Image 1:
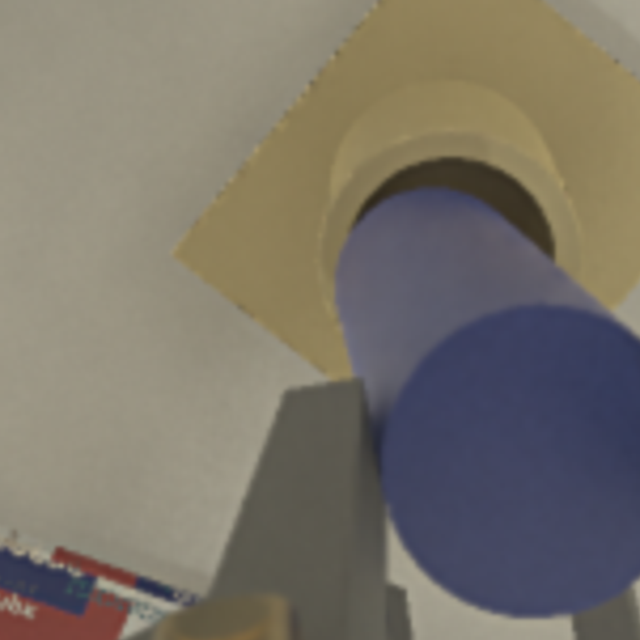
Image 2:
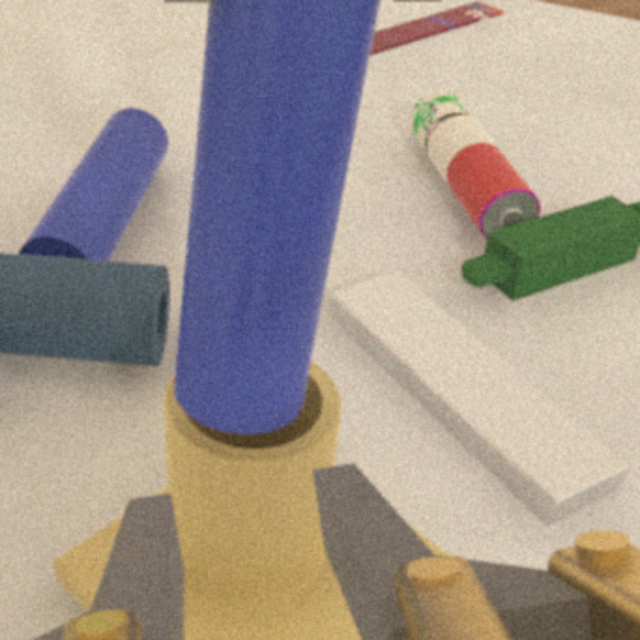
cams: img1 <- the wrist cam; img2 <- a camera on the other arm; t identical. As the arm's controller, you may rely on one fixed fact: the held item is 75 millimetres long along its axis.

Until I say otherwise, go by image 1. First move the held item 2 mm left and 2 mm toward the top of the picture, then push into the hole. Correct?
No. That move goes the wrong way. Tilt the held item's back end 5 degrees left and 6 degrees toward the bottom of the picture, pivoting on its tip. Move the held item 2 mm right and 2 mm toward the top of the picture. Then push it straight in.

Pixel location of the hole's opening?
[450, 260]

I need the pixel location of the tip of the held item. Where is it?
[431, 285]

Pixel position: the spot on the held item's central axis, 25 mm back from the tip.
[457, 326]

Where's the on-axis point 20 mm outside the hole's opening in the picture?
[456, 309]

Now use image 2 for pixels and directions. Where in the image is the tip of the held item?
[238, 391]

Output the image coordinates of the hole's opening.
[252, 398]

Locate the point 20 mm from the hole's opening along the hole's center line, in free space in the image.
[256, 303]

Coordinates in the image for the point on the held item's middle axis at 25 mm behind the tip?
[257, 258]

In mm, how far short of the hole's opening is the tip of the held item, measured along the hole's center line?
3 mm

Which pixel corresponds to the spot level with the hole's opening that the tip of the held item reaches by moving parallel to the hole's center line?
[238, 405]

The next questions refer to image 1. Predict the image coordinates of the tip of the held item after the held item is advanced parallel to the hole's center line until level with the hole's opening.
[431, 278]

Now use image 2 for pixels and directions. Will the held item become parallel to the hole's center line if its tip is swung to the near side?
no

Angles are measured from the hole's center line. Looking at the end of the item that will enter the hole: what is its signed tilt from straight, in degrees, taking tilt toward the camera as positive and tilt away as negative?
5°

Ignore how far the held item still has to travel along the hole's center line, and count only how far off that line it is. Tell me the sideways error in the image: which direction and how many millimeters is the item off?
Left, 2 mm
